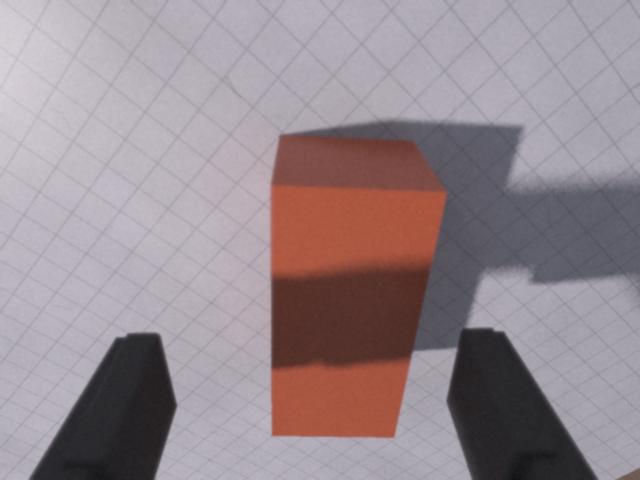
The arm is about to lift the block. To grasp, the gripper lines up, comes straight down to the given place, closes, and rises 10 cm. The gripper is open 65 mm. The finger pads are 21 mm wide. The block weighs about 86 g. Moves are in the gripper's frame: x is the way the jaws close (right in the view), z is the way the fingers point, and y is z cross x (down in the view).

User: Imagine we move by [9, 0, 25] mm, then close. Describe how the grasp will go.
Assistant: It's held firmly, and lifts cleanly.

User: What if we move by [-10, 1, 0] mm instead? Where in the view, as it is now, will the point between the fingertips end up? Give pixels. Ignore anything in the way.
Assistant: [269, 372]

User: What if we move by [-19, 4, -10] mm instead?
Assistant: [224, 420]

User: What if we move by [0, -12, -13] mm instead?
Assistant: [312, 375]
